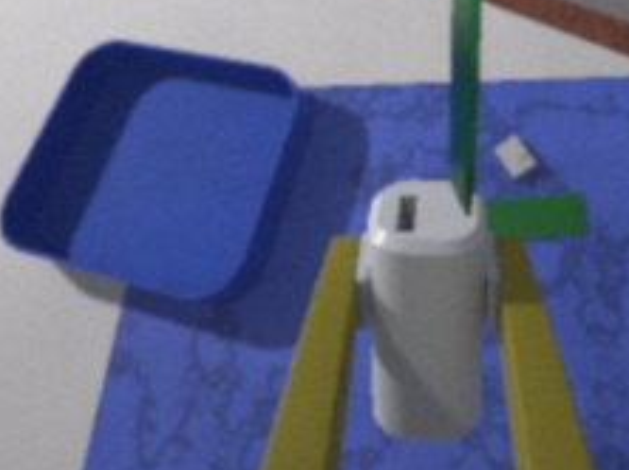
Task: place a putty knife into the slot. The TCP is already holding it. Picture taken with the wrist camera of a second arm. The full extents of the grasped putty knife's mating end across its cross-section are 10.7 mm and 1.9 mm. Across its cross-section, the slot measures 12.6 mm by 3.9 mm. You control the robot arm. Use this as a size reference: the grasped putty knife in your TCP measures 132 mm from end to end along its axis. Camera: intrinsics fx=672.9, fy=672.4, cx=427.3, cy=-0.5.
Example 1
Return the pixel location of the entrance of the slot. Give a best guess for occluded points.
(406, 213)
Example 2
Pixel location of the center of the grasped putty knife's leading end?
(460, 200)
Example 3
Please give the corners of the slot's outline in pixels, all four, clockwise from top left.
(400, 195), (417, 195), (414, 232), (394, 232)
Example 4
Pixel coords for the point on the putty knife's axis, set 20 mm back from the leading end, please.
(463, 101)
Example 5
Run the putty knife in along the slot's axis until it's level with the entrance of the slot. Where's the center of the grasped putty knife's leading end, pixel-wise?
(459, 265)
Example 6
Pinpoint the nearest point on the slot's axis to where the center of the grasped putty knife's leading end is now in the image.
(406, 153)
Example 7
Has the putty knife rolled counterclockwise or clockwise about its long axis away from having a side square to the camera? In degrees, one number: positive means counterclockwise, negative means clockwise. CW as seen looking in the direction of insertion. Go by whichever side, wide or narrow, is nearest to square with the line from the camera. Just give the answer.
17
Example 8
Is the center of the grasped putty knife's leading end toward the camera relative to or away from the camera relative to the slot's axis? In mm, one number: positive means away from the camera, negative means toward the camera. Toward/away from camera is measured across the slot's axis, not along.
-16.0
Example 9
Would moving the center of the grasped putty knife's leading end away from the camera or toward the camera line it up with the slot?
away
